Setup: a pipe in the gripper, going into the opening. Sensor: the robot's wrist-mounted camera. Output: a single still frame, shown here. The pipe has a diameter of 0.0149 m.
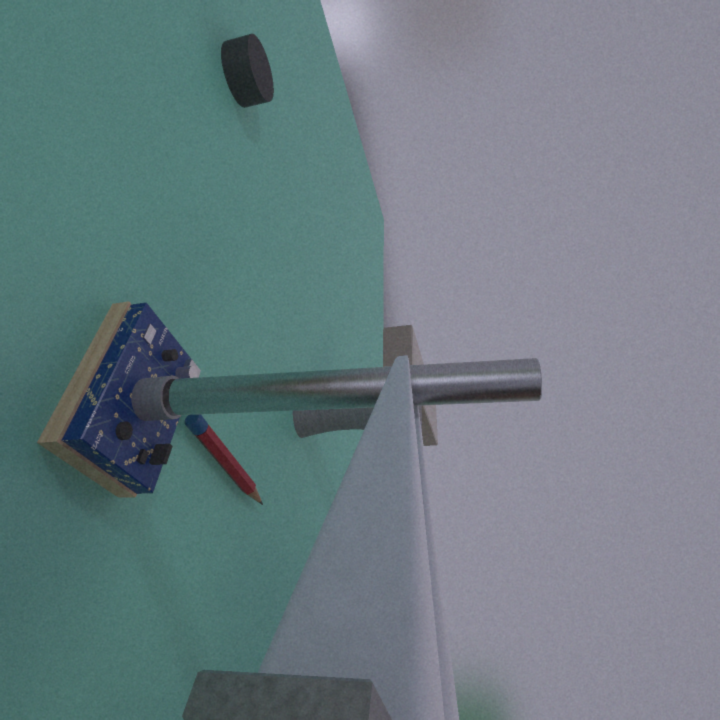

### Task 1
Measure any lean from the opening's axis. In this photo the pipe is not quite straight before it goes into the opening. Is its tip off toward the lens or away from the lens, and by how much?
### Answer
Toward the lens, 2°
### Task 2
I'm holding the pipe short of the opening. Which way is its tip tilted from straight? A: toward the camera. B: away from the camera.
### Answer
A
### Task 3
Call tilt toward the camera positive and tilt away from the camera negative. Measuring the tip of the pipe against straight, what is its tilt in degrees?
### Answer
+2°
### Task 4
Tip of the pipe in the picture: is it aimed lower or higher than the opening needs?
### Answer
higher
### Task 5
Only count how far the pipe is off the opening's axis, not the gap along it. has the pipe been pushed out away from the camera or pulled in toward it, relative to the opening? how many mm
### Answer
pulled in toward the camera, 12.9 mm
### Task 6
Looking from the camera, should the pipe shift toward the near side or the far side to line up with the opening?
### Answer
Far side
